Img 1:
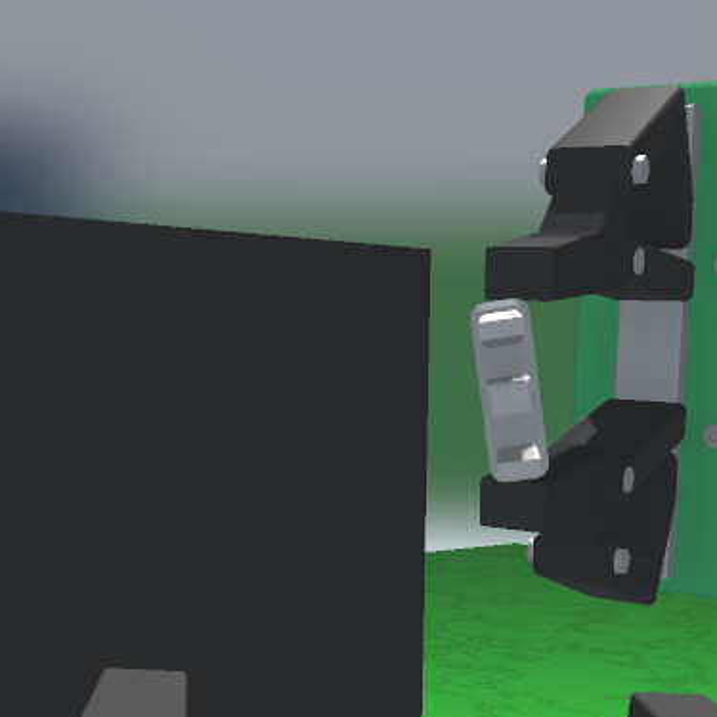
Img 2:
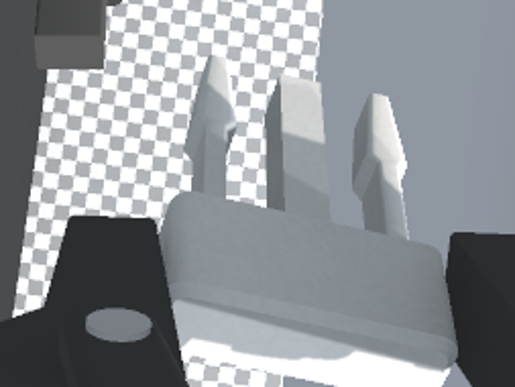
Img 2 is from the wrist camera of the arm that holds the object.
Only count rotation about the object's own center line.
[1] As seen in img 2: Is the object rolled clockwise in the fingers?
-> Yes

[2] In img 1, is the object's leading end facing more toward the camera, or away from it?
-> Toward

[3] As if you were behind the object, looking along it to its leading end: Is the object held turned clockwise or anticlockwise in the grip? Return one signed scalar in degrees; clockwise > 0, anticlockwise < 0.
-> 9

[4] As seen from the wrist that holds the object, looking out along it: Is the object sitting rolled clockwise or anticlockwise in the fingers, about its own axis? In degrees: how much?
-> 9° clockwise
